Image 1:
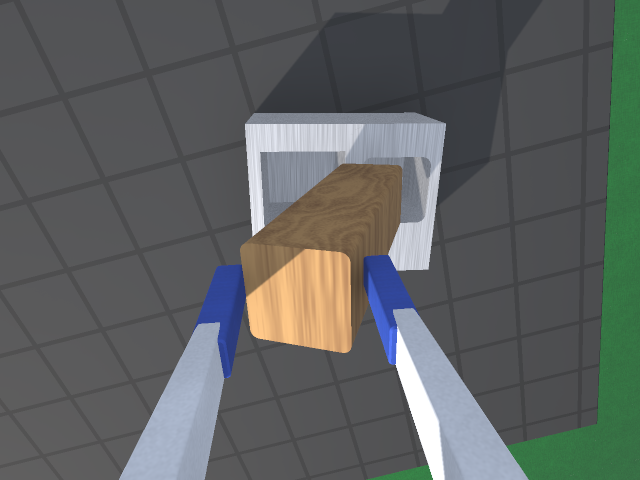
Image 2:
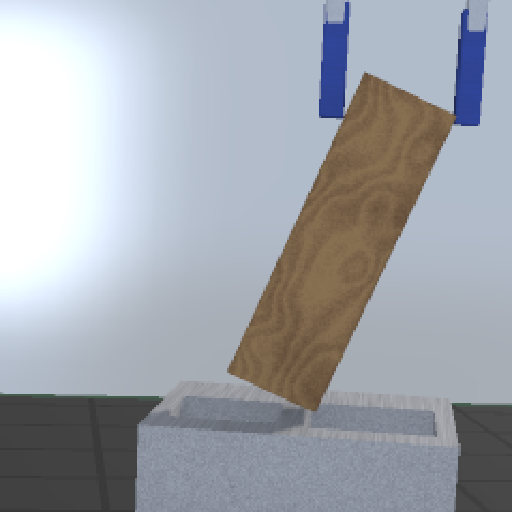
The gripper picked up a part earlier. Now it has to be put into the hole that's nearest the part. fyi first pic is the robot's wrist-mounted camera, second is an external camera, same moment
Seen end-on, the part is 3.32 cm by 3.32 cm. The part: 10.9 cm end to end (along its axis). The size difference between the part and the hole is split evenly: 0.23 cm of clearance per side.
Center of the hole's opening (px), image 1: (395, 191)
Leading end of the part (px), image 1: (369, 195)
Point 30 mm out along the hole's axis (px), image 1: (409, 208)
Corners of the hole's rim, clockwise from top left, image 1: (362, 157), (432, 156), (424, 222), (359, 223)
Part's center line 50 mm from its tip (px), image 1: (346, 228)
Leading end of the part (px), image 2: (274, 383)
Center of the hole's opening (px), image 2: (227, 409)
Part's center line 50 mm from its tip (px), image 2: (334, 254)
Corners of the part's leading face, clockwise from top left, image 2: (234, 356), (318, 394), (316, 413), (226, 372)
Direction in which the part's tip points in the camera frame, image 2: [-0.42, 0.89, 0.18]
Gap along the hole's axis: 10.3 mm
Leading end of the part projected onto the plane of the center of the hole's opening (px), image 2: (272, 412)
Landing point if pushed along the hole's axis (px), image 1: (366, 189)
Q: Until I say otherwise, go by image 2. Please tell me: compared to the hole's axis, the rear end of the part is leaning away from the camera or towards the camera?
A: Towards
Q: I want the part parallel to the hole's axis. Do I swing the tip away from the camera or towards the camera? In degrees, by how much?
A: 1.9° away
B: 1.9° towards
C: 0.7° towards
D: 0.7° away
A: B
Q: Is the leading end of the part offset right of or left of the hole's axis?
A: Right
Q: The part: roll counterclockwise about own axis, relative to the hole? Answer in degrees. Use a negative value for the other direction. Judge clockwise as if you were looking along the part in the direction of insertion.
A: 2.5
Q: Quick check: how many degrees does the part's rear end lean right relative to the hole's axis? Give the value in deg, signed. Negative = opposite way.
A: 21.7
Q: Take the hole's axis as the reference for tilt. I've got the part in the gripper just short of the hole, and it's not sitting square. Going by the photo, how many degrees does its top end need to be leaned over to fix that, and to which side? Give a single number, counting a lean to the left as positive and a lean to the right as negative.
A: 21.7°
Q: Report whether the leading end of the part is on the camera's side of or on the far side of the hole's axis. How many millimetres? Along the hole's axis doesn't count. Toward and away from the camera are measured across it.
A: Camera's side, 2.6 mm
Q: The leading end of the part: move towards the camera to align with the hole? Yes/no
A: No
